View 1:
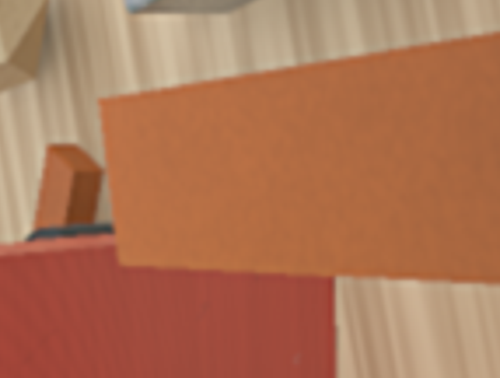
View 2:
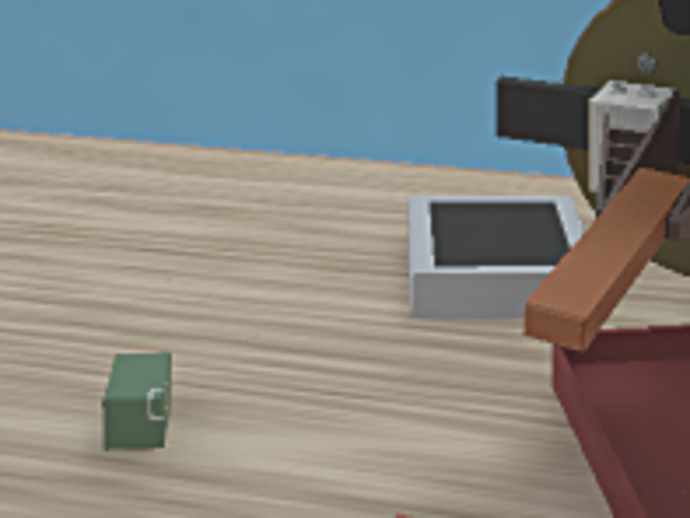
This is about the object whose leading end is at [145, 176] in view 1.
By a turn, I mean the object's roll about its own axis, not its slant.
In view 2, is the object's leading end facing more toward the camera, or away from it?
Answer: toward
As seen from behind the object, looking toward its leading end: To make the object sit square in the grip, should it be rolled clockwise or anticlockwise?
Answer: clockwise
